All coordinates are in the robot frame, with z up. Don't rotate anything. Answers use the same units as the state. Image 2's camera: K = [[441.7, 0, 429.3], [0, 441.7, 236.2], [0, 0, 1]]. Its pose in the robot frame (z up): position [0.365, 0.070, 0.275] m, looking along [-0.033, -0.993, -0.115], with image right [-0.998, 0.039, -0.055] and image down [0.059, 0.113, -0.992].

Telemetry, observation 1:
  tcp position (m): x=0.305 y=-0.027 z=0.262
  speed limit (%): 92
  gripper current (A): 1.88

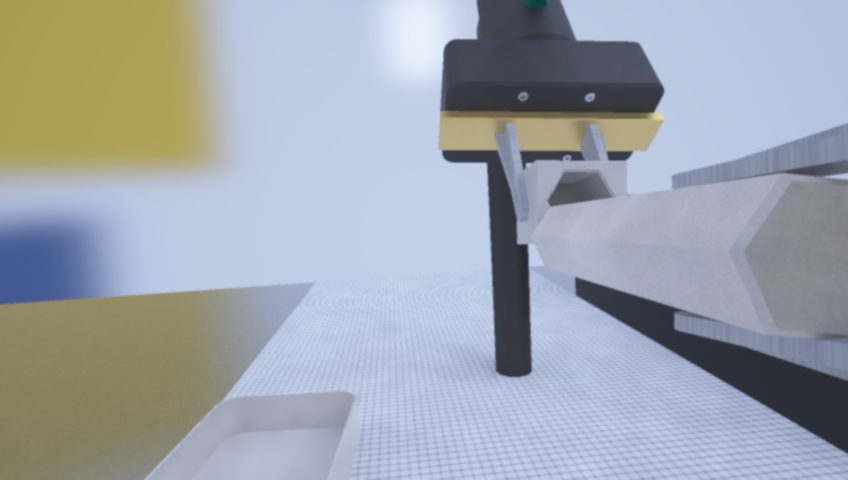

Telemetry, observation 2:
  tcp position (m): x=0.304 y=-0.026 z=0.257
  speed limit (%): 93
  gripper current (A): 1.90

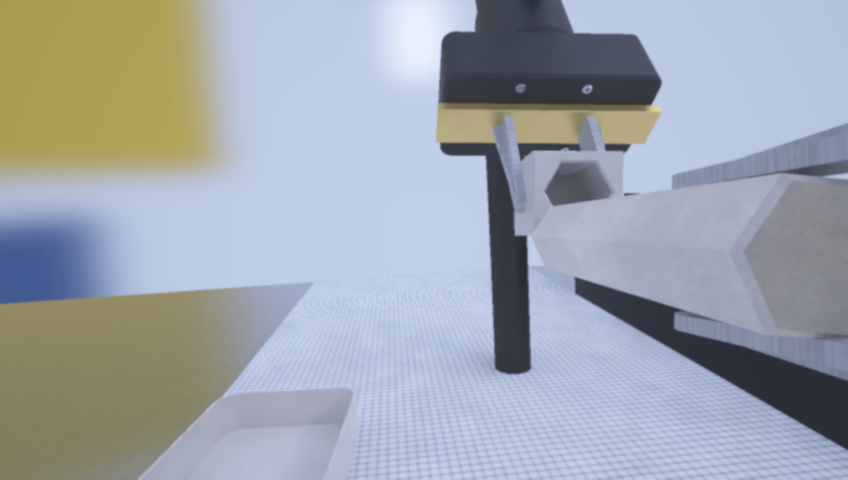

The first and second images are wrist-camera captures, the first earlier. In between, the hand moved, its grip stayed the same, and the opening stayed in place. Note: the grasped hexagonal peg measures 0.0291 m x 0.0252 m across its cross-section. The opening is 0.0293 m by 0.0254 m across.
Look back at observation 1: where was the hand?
x=0.305 y=-0.027 z=0.262

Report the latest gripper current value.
1.90 A

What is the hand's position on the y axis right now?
-0.026 m

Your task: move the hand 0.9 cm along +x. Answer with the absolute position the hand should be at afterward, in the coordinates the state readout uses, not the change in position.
x=0.313 y=-0.026 z=0.257
